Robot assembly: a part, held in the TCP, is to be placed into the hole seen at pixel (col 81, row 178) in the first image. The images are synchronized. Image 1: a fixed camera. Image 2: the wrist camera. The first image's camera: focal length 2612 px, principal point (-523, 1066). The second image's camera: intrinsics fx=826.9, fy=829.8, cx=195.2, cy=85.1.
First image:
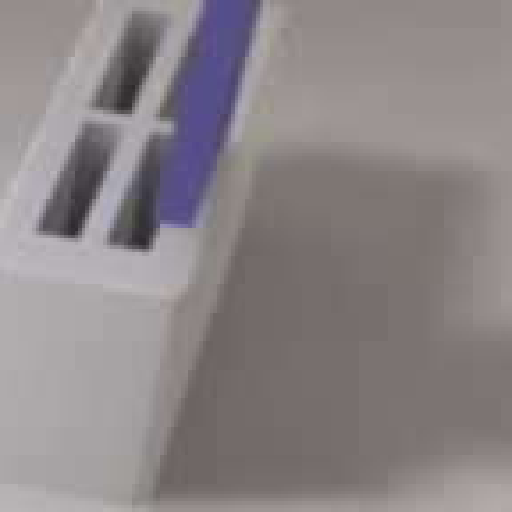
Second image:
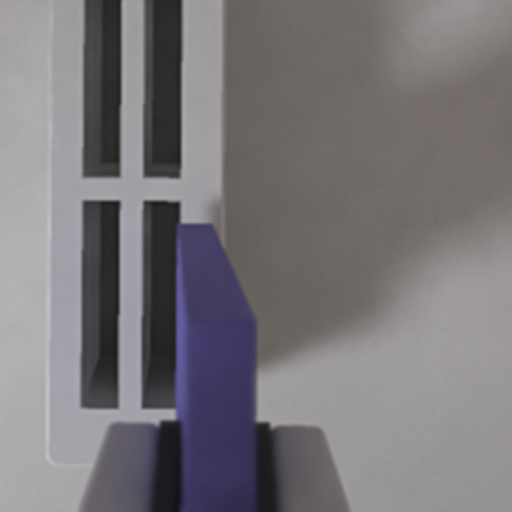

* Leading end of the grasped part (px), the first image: (191, 172)
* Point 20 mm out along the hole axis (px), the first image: (101, 60)
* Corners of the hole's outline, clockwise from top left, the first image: (83, 119), (126, 126), (78, 240), (34, 232)
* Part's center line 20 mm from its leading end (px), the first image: (221, 50)
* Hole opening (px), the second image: (100, 304)
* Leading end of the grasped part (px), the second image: (194, 329)
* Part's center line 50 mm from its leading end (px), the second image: (207, 433)
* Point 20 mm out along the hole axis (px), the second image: (85, 336)
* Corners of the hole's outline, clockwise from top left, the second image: (82, 199), (120, 200), (118, 409), (80, 408)
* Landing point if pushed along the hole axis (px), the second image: (194, 320)
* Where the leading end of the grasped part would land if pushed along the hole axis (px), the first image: (185, 204)

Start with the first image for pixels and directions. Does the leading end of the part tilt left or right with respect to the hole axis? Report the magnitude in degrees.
Left, 2.2°

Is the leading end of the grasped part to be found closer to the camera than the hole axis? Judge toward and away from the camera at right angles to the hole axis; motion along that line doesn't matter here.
Yes

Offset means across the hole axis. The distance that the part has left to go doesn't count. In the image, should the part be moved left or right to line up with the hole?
Left

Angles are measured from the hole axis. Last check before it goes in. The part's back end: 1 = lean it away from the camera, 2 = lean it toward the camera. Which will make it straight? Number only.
2

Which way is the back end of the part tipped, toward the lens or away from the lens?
Away from the lens
